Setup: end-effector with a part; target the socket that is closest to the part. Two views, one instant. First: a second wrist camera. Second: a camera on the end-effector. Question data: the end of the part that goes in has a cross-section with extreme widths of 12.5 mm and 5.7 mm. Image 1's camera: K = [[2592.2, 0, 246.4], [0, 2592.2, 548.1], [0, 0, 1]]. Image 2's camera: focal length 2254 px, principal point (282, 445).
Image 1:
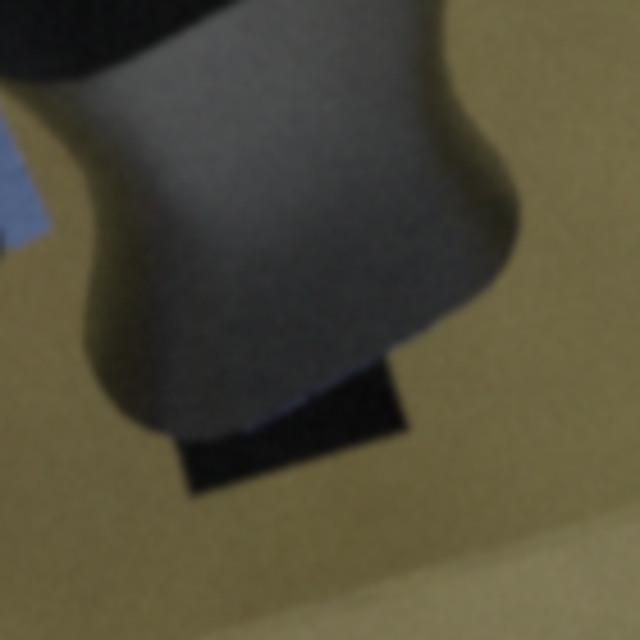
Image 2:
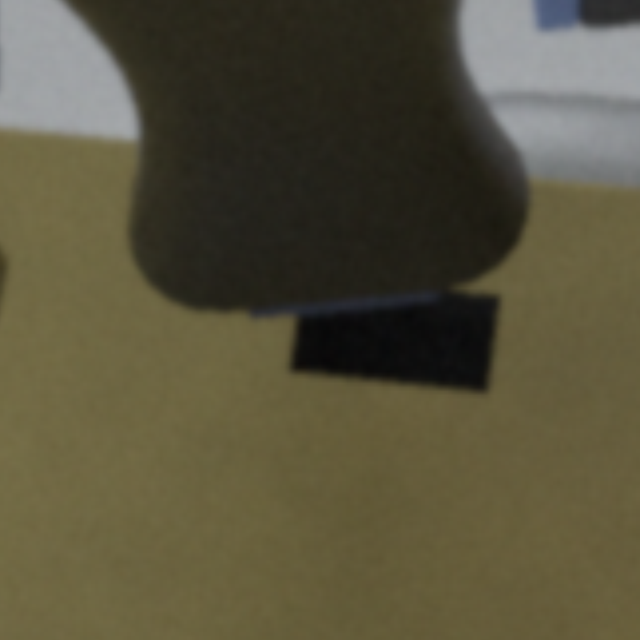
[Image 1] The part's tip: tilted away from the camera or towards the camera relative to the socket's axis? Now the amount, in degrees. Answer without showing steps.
0.2° away
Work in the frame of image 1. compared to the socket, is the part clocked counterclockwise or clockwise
counterclockwise
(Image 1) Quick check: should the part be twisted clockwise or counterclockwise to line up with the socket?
clockwise
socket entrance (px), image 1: (283, 410)
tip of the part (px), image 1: (317, 341)
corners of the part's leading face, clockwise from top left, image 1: (204, 353), (384, 254), (430, 329), (249, 429)
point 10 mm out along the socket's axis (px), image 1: (268, 356)
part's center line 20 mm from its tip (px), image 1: (286, 207)
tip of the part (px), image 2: (341, 271)
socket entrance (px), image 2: (394, 333)
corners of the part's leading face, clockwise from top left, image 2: (249, 243), (427, 224), (434, 300), (255, 319)
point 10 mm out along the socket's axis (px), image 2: (385, 285)
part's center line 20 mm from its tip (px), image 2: (314, 149)
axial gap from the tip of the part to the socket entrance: 10.9 mm
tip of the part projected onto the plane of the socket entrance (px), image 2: (353, 325)
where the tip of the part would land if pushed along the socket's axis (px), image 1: (331, 401)
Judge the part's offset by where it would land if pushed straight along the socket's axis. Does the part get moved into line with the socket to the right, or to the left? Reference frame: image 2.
right
